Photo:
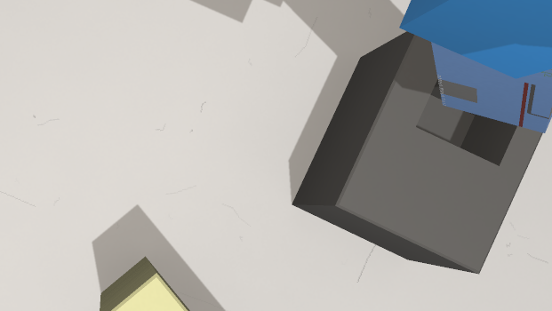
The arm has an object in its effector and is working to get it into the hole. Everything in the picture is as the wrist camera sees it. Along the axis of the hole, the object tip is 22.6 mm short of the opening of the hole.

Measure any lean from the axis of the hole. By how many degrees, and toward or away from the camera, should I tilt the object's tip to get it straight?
25 degrees, toward the camera.
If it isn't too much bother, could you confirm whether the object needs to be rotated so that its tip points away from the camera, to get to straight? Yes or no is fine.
No
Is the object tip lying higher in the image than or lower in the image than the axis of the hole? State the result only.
higher
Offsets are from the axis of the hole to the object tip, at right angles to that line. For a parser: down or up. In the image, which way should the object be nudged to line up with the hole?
down
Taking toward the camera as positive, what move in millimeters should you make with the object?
-4.3 mm
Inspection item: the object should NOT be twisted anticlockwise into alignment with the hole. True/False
True
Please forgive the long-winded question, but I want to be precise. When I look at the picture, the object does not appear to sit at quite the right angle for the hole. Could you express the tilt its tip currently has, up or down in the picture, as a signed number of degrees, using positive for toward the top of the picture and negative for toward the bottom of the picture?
-17°
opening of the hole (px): (471, 115)
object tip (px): (505, 87)
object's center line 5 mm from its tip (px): (506, 78)
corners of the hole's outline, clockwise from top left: (444, 64), (527, 103), (499, 166), (415, 127)
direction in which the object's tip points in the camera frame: [0.47, 0.23, 0.85]
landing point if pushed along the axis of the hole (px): (448, 103)
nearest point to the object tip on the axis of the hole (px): (533, 100)
